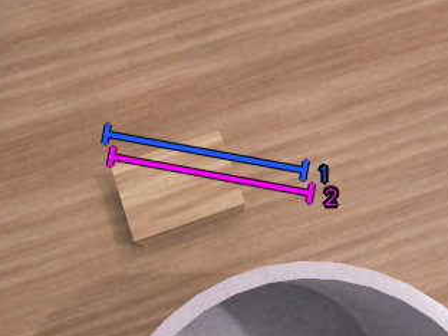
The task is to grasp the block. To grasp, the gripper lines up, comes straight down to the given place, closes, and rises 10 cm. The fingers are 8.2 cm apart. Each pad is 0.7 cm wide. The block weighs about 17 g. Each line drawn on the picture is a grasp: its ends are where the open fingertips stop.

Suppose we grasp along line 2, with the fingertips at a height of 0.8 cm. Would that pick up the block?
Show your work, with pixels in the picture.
Open fingertips: (111, 156) and (310, 193)
Way in: clear.
The fingers overlap it by 1.4 cm from their tips.
They meet a corner or a slope.
That's too steep for friction to hold.
Answer: No.
